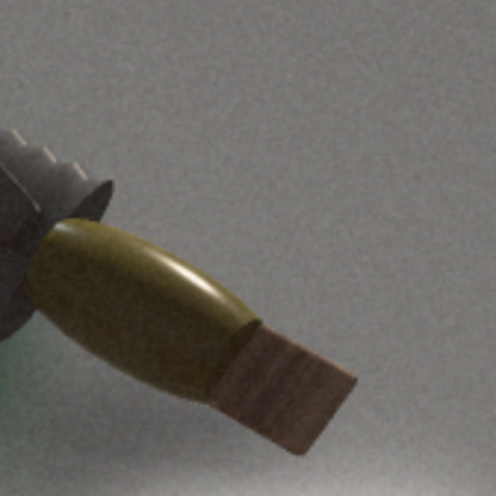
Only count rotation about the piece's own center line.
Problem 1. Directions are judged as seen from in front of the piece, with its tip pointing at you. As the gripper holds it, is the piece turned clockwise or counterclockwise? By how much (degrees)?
clockwise, 5°
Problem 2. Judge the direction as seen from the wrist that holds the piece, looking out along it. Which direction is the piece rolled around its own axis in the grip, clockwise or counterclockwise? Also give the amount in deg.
counterclockwise, 5°
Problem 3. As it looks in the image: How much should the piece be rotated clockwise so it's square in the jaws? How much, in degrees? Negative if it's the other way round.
-5
